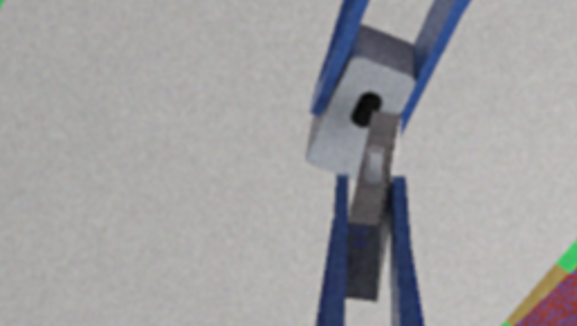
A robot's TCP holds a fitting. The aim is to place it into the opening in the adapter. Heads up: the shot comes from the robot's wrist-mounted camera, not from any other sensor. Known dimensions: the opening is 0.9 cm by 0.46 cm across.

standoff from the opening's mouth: 2 mm
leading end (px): (389, 124)
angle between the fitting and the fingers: 8.0°
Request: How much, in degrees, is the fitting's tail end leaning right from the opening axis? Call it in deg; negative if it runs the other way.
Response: -5.1
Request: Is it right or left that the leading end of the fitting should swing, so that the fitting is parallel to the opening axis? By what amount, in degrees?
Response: left, 5.1°
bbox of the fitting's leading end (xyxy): [380, 109, 399, 140]
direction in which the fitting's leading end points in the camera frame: [0.15, -0.37, 0.91]
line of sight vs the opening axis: 32.8°
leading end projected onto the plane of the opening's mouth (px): (390, 119)
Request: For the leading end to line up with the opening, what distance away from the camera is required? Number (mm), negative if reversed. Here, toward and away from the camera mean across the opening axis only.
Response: -2
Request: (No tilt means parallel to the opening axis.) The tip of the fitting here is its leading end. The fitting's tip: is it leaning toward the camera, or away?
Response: away
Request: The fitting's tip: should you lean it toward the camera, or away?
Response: toward
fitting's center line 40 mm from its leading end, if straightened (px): (385, 252)
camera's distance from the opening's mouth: 19.3 cm
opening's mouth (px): (366, 109)
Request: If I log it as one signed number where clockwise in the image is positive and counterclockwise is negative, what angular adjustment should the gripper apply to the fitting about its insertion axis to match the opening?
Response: 21.1°
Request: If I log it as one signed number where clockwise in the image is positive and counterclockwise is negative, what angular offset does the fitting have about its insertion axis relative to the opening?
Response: -21.1°
